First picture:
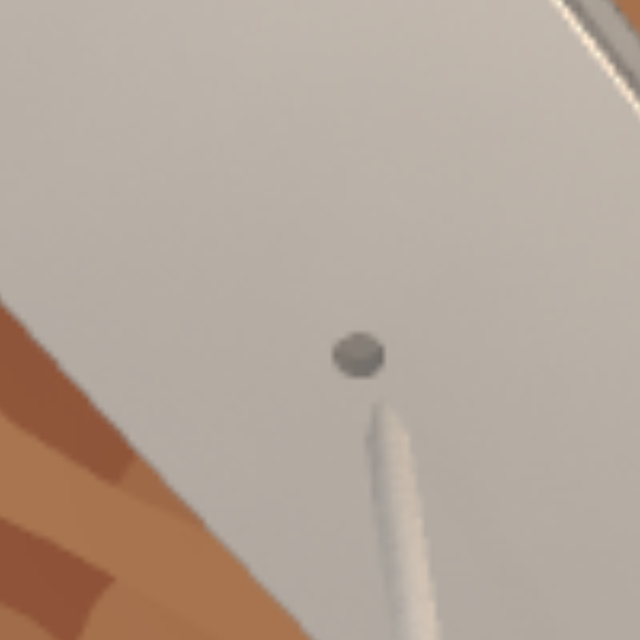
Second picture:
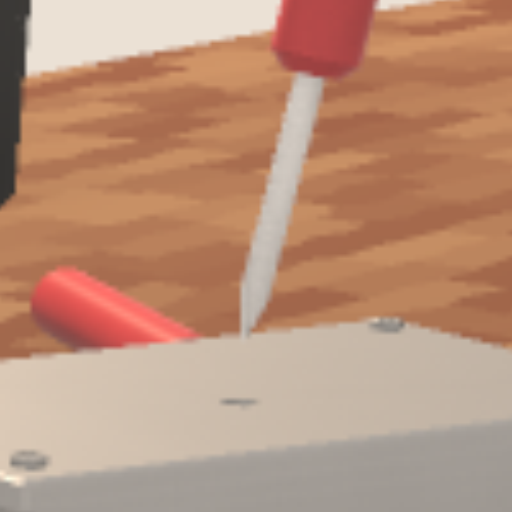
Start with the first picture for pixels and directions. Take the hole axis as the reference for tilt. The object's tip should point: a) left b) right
b
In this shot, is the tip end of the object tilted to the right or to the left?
It's tilted to the left.
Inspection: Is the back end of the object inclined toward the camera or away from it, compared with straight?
The back end is inclined 10.0° away from the camera.
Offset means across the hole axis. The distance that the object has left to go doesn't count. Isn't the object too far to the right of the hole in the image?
Yes
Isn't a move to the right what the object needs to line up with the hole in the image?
No
